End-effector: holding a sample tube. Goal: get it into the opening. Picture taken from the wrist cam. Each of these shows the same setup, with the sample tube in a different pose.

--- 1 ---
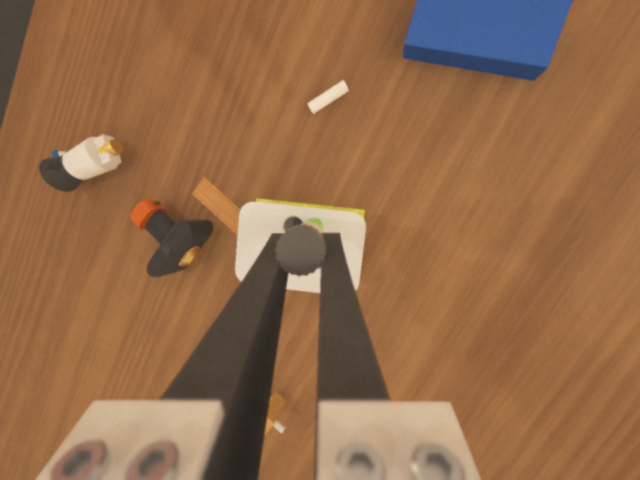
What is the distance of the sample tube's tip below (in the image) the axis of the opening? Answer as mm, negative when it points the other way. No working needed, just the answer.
-0.3
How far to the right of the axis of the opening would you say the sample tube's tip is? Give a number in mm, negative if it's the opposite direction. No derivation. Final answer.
13.1
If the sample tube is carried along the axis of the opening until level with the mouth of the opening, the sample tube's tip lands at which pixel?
(314, 226)

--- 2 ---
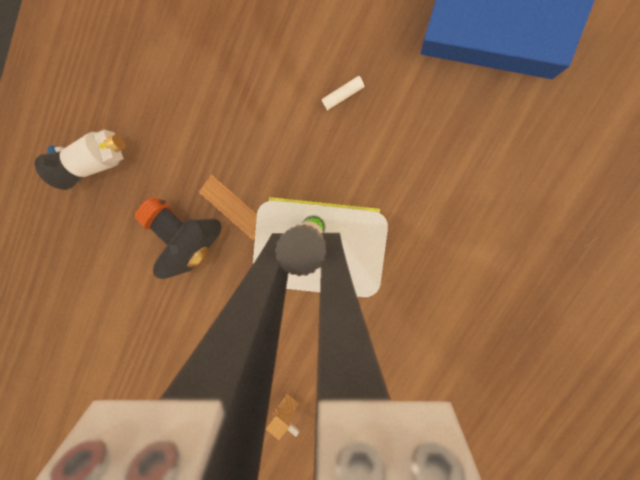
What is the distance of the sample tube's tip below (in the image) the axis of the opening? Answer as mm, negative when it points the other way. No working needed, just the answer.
0.0
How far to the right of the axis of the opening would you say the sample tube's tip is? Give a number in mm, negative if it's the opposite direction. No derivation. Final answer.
0.0
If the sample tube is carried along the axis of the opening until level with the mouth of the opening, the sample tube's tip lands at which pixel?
(313, 226)

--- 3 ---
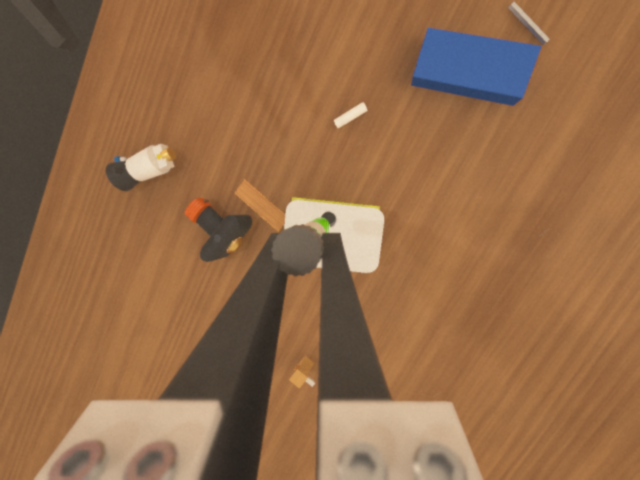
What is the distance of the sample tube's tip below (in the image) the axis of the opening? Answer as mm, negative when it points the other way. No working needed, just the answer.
1.2
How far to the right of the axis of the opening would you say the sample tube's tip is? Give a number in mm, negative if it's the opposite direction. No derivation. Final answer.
-4.3
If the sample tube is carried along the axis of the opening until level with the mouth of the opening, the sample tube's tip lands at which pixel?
(323, 221)

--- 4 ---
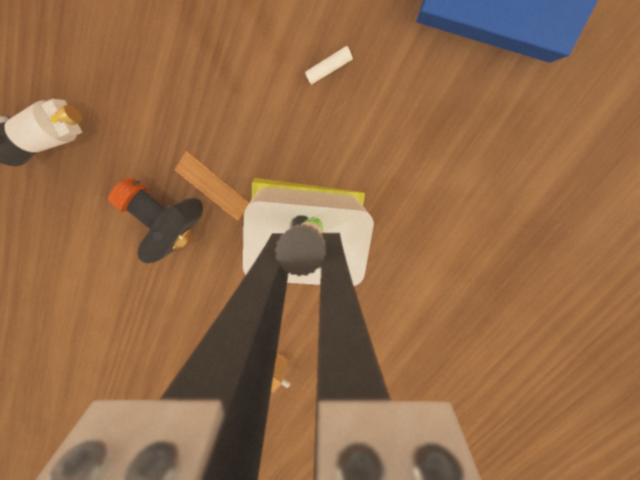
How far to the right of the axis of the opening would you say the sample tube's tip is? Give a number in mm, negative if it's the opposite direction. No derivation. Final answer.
7.4
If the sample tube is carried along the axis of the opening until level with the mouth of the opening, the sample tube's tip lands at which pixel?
(313, 225)

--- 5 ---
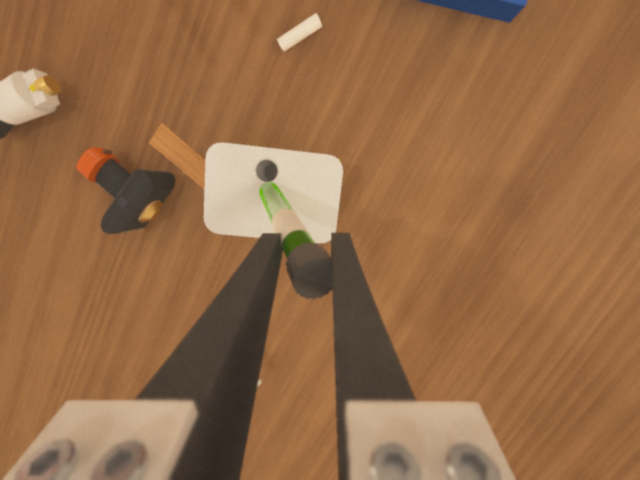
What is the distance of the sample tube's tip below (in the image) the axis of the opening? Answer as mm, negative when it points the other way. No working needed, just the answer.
12.0
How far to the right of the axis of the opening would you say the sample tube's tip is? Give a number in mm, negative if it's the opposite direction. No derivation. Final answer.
1.6
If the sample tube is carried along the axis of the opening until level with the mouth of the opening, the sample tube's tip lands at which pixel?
(270, 191)
